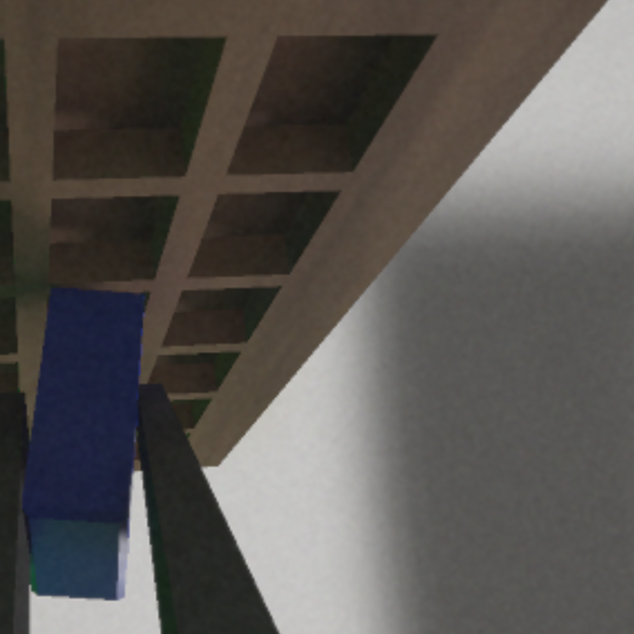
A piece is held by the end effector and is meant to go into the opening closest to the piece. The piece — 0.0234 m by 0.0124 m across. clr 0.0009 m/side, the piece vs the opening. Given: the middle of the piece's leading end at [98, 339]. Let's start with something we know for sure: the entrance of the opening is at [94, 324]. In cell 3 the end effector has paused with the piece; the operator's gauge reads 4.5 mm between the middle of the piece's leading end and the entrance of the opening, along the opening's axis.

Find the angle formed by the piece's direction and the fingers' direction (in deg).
24°
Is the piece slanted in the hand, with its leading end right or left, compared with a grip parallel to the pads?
right
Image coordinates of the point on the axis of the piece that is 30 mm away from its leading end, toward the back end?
[79, 527]
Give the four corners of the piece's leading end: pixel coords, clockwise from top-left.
[59, 287], [137, 292], [133, 385], [63, 381]
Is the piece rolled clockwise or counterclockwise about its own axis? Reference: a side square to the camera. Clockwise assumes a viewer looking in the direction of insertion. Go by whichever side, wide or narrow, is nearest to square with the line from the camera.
counterclockwise
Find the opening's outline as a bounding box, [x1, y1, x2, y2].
[45, 291, 151, 352]
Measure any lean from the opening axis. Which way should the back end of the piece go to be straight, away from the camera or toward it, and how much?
Away from the camera, 20 degrees.
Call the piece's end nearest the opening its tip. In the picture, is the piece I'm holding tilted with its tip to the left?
No
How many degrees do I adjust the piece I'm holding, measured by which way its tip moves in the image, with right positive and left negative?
-8°
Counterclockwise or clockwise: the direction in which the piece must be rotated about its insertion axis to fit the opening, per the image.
clockwise
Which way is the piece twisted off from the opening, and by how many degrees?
Counterclockwise, 3°
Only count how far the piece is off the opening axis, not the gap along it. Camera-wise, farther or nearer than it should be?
Nearer
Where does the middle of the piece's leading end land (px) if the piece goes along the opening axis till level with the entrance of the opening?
[96, 309]
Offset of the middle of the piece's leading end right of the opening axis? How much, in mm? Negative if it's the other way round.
+0.4
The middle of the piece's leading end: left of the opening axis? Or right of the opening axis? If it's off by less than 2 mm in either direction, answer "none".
none
